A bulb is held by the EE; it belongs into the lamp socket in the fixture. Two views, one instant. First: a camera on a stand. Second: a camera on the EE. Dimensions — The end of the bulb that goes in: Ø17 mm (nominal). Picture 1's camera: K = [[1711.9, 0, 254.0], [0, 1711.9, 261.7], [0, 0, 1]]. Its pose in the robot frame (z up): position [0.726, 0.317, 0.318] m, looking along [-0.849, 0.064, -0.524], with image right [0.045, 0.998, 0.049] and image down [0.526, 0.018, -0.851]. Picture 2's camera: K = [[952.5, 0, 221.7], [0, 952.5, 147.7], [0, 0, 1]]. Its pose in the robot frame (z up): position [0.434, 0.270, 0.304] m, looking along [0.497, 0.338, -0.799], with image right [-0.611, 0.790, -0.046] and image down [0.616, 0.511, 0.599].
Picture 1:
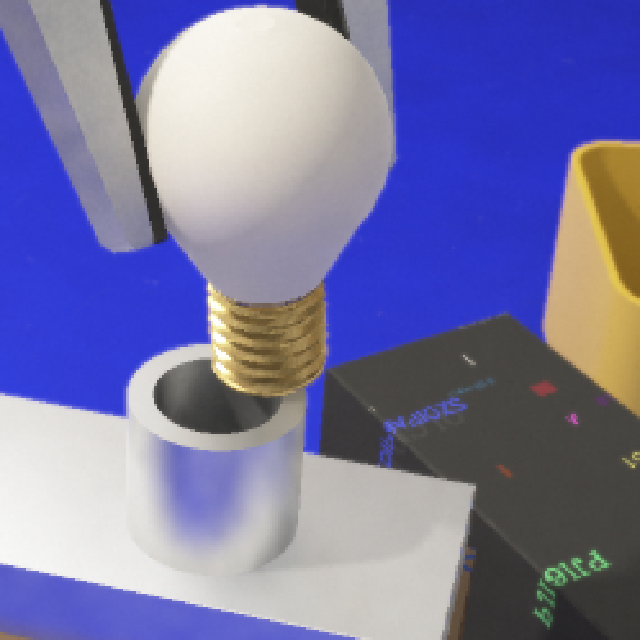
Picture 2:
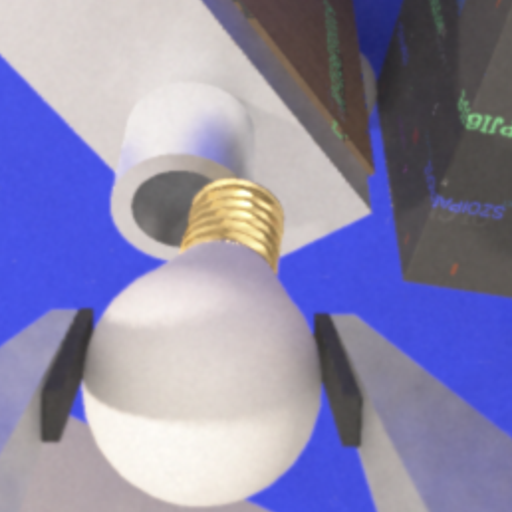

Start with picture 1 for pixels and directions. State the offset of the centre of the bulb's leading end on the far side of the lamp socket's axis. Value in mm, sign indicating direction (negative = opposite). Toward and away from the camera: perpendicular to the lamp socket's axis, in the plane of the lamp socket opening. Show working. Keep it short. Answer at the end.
Picture 1: leading end at (269, 362), lamp socket at (217, 395)
Picture 2: leading end at (238, 213), lamp socket at (181, 210)
Let g be the gap along the axis, d the offset away from picture 1's camera, and s the offset to the right in picture 1
s ≈ 7.2 mm
In picture 1 it looks 5.0 mm out along the axis: 0.81 g + 0.59 d - 0.01 s = 5.0
In picture 2 it looks -0.7 mm out along the axis: 0.65 g - 0.62 d + 0.43 s = -0.7
Solving: g = 1.0 mm, d = 7.2 mm
Final answer: 7.2

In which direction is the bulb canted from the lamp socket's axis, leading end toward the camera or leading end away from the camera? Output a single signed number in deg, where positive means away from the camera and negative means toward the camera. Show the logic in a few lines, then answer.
If it were straight, the bulb would be seen about 55° from end-on
It's seen about 51° from end-on
Its tail end leans 55 - 51 = 4° toward the camera, so its leading end points away from the camera
Final answer: 4

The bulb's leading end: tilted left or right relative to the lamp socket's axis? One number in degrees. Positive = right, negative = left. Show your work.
Leading end at (269, 362)
50 mm back along its center line: (257, 57)
If it were straight, that would be at (290, 46)
The difference has a component of 32.8 px left
At about 7.77 px/mm, that's 32.8 / 7.77 = 4.2 mm
Its tail end leans asin(4.2 / 50) = 5° that way, so its leading end points right
Final answer: 5
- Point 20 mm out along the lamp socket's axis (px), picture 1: (223, 275)
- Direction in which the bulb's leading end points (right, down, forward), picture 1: [0.04, 0.81, 0.58]
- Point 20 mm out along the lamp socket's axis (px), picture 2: (172, 290)
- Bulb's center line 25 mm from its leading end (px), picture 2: (216, 315)
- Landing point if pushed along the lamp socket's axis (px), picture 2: (239, 209)
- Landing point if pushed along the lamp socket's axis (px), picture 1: (269, 368)
